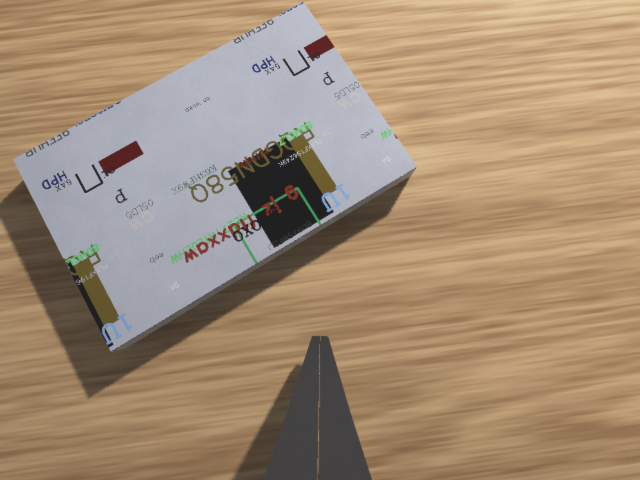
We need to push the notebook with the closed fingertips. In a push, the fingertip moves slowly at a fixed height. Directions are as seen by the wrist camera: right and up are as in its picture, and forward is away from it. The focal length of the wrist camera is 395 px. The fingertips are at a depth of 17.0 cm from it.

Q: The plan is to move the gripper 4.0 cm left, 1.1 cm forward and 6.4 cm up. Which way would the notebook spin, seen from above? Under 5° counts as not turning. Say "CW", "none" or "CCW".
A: none

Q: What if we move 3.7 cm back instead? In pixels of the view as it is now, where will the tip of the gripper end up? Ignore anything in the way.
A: (320, 368)
